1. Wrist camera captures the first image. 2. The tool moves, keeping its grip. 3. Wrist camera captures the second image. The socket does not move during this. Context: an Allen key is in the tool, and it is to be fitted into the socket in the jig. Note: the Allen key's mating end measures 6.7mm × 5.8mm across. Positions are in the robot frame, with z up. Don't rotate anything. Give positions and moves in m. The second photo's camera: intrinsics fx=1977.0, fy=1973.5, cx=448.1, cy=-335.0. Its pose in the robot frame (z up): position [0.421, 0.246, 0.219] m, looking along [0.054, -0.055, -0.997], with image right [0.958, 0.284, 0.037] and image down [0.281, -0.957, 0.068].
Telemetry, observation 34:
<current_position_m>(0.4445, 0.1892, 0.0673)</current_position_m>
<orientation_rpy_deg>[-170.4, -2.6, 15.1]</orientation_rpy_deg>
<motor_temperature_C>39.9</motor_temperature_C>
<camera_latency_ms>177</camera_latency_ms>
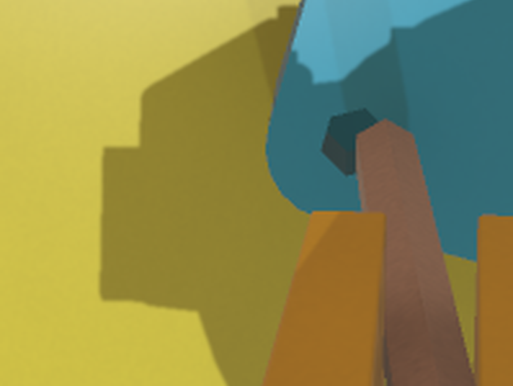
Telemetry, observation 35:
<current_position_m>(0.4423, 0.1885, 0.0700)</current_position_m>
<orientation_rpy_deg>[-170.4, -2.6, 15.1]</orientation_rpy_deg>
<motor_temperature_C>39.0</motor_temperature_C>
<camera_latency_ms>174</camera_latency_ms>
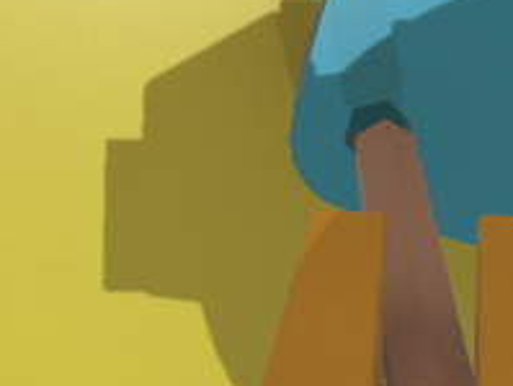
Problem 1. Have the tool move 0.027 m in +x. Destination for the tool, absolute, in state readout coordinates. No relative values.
(0.4693, 0.1885, 0.0700)

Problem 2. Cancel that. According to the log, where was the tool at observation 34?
(0.4445, 0.1892, 0.0673)

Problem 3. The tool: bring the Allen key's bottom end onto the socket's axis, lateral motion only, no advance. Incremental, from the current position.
(-0.0007, 0.0001, 0.0000)
